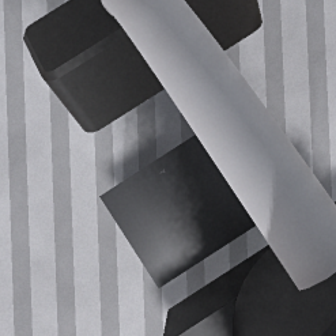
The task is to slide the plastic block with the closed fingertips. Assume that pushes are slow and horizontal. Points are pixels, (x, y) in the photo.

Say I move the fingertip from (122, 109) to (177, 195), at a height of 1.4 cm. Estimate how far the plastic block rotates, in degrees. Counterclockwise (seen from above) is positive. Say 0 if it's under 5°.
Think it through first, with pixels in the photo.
In the photo, it goes mostly down.
The center of mass is at (183, 206).
The push's line passes through the center of mass.
Pushing down, through the center of mass, slides it with almost no turn.
Answer: 0
